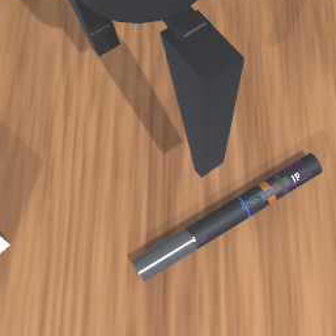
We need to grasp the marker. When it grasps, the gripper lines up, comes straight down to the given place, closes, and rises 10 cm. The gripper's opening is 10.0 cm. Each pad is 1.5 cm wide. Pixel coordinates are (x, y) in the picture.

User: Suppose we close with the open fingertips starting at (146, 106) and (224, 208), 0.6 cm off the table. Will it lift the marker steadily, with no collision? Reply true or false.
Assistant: false
